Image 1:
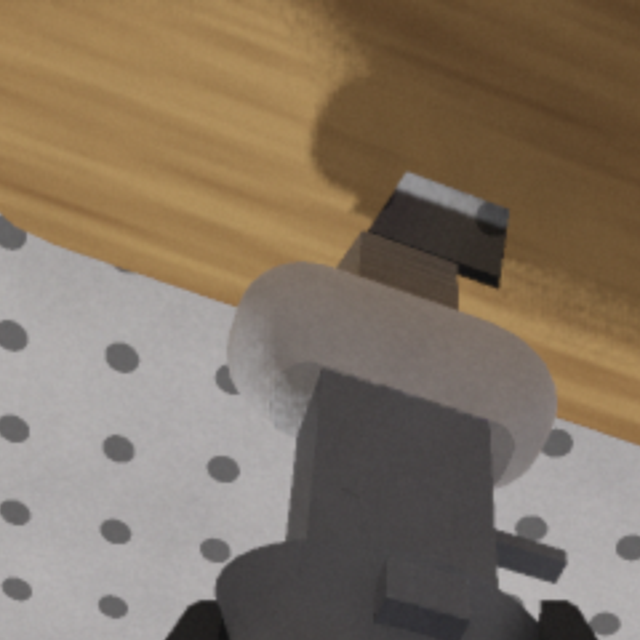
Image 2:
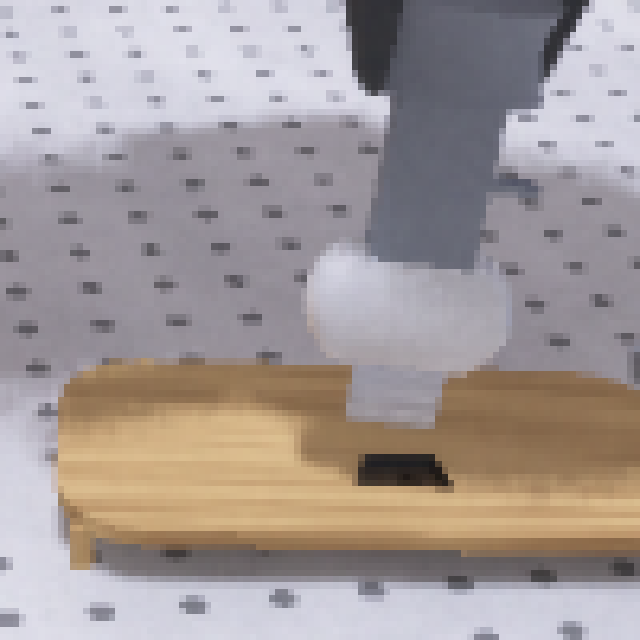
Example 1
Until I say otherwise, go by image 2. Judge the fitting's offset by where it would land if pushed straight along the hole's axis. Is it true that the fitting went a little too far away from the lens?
No

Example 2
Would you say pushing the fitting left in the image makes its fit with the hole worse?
Yes

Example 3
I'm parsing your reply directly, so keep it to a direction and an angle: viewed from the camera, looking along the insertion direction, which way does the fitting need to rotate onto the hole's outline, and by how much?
counterclockwise 2°

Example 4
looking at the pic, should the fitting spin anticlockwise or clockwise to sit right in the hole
anticlockwise

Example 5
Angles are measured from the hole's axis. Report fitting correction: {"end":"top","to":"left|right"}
{"end":"top","to":"left"}

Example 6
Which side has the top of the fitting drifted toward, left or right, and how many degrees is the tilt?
Right, 4°

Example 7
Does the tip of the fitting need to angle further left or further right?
Further right

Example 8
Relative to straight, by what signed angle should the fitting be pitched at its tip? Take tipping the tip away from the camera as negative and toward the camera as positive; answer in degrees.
-2°

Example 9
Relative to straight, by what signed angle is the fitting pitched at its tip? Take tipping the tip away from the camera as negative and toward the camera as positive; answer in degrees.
+2°
